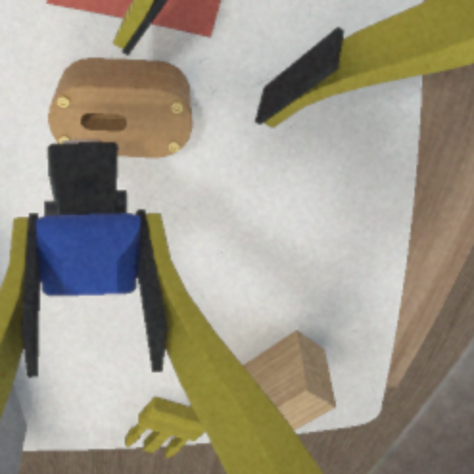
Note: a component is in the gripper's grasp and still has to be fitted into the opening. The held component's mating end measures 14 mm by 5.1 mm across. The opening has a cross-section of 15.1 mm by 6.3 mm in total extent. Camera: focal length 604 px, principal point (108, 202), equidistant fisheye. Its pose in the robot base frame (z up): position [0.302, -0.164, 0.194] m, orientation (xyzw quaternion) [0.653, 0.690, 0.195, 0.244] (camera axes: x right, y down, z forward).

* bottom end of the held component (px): (82, 146)
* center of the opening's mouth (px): (103, 122)
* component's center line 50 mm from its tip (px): (88, 257)
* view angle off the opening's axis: 29 deg
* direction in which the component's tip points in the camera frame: [-0.07, -0.58, 0.81]
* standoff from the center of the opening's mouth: 18 mm
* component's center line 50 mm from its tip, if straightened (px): (56, 258)
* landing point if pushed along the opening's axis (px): (88, 117)
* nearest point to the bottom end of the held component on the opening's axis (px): (98, 151)
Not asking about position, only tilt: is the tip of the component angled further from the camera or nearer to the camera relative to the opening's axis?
further
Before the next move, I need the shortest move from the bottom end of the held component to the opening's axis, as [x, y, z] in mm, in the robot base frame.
[1.2, 4.8, 0.0]
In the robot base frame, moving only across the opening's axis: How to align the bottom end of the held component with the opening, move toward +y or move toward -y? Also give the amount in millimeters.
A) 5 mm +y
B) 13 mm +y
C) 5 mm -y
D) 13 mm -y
A
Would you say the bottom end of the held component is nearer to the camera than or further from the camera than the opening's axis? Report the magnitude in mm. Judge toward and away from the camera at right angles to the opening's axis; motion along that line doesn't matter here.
0 mm
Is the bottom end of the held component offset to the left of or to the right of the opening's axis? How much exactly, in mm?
left, 5 mm
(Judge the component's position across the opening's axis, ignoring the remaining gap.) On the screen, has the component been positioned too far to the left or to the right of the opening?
It has been positioned too far to the left.
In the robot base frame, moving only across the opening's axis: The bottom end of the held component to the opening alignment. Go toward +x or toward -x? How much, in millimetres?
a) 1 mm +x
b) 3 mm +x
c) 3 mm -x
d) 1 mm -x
a
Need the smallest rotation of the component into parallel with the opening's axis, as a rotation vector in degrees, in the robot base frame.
[9, 1, 0]
